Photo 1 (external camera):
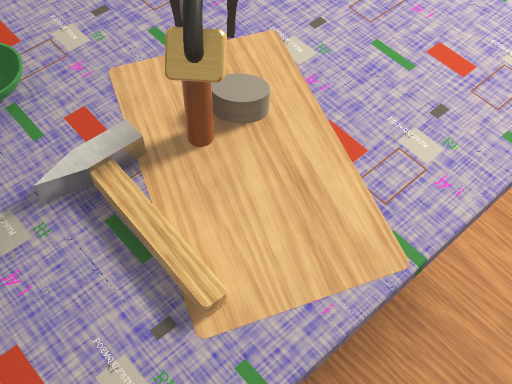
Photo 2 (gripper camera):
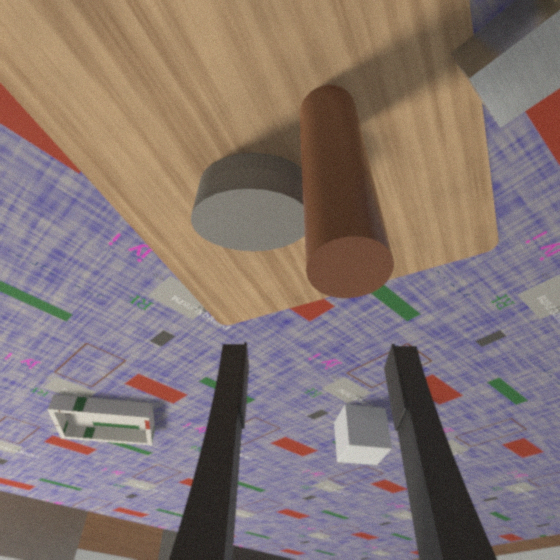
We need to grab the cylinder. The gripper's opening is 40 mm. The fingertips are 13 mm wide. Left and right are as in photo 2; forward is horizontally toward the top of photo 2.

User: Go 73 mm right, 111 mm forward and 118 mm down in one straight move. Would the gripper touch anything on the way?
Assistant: No
